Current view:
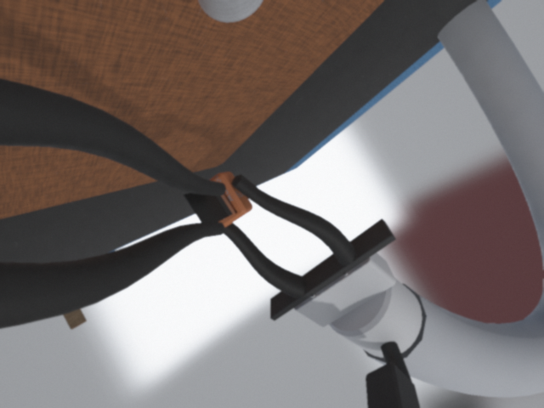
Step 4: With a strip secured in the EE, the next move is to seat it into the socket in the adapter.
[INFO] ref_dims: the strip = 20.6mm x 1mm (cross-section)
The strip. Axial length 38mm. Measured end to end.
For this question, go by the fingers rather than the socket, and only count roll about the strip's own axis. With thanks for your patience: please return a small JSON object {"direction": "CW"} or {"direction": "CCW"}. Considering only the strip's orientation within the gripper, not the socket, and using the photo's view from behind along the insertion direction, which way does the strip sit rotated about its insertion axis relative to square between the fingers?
{"direction": "CCW"}
